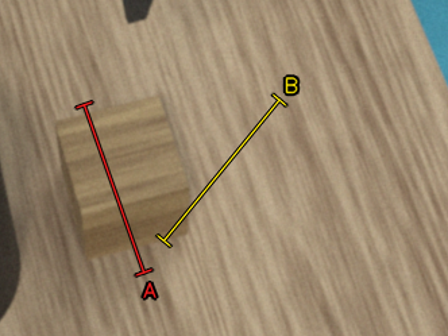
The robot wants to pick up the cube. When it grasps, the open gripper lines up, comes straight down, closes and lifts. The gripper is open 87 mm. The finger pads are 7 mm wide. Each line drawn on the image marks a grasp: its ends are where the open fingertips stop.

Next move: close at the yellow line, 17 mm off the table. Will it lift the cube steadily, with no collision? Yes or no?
No
